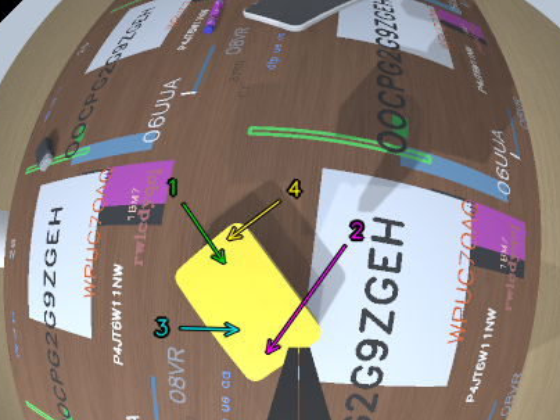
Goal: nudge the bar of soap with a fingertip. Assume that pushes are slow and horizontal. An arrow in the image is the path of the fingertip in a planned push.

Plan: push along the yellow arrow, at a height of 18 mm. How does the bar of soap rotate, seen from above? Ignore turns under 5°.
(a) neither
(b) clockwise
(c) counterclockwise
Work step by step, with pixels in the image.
The push goes from (279, 201) to (228, 238).
In the image, it goes mostly left.
The center of mass is at (248, 302).
The push's line passes above the center of mass.
Pushing left, above the center of mass, turns it counterclockwise.
Answer: c
